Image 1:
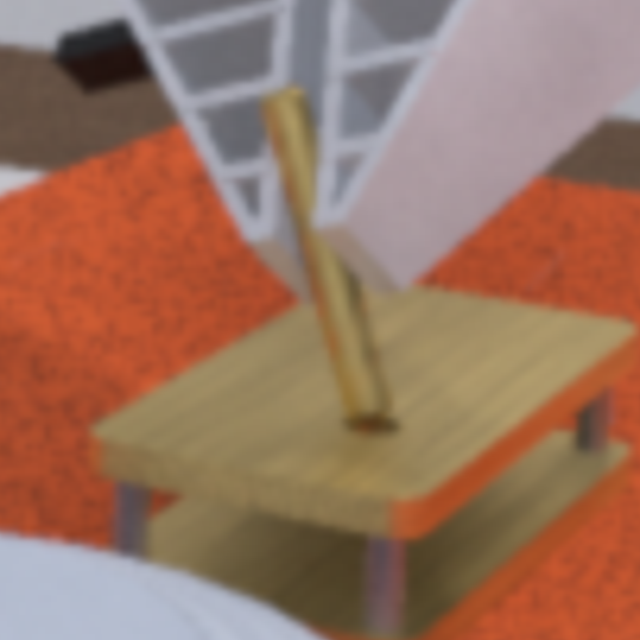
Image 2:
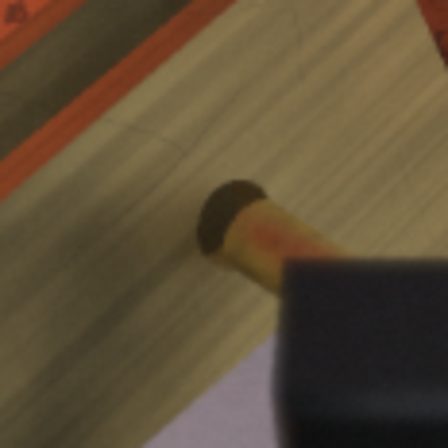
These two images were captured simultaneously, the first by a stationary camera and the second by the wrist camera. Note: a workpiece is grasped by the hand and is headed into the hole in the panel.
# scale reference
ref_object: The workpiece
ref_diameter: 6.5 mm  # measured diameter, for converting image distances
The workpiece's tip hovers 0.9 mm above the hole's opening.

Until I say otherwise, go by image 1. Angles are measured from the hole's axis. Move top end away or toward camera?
toward
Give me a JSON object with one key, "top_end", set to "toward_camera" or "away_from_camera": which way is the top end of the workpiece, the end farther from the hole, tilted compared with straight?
{"top_end": "away_from_camera"}
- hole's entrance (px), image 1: (372, 425)
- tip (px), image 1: (372, 418)
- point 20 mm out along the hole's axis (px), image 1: (379, 279)
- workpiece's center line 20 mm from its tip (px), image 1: (331, 272)
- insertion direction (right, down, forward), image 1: [-0.02, 0.99, 0.12]
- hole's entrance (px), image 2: (235, 225)
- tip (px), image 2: (242, 227)
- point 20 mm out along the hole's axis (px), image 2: (395, 276)
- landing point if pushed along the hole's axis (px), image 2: (235, 225)
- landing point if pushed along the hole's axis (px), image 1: (372, 425)
